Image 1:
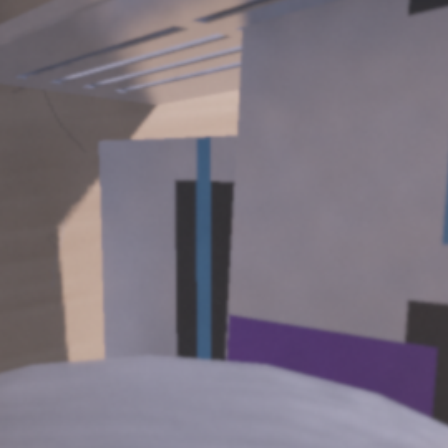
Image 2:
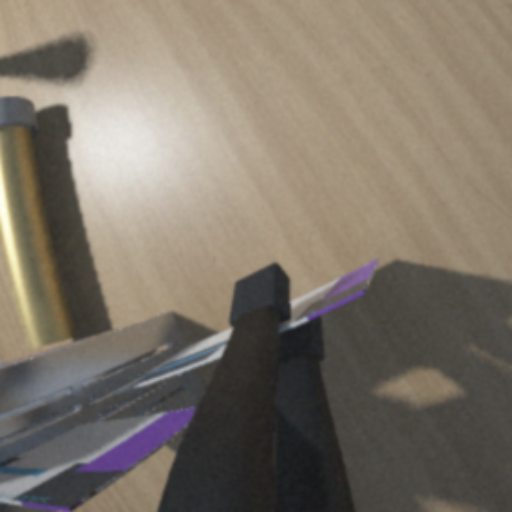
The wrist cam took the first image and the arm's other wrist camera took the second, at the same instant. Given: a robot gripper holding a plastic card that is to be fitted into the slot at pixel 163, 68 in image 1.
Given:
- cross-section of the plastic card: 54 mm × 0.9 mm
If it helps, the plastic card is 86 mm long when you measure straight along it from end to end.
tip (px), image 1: (168, 138)
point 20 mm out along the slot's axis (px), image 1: (158, 198)
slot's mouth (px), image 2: (137, 378)
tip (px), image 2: (157, 367)
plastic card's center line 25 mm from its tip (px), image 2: (211, 346)
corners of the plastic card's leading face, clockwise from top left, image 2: (116, 390), (189, 346), (190, 348), (117, 393)
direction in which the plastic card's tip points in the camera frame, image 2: [-0.84, 0.50, 0.21]
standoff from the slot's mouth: 10.3 mm
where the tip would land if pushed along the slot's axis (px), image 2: (137, 372)
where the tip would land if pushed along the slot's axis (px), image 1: (171, 71)
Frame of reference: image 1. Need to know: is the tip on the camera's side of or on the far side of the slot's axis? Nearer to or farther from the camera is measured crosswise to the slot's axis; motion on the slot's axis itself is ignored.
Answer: far side
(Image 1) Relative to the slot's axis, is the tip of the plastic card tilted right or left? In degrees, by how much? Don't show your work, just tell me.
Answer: 3° left
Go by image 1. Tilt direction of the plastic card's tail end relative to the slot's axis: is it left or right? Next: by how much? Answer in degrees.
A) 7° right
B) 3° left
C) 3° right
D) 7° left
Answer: C
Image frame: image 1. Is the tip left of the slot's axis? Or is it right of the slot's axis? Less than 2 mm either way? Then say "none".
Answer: none
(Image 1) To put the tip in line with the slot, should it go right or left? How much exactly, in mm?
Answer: 1.2 mm left
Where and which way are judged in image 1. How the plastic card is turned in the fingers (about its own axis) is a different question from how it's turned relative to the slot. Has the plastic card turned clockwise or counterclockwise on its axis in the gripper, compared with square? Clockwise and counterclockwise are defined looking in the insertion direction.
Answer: clockwise
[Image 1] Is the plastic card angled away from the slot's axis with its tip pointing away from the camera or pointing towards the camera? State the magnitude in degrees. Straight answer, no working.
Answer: 5° towards
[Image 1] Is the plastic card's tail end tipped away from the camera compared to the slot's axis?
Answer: yes
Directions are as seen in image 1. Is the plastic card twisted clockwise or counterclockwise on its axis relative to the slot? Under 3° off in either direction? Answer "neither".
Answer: neither
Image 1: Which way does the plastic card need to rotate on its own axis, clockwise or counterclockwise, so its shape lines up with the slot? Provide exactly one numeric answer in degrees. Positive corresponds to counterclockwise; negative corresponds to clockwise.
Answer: -2
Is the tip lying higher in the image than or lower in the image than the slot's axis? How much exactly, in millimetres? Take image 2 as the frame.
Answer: 2.3 mm higher
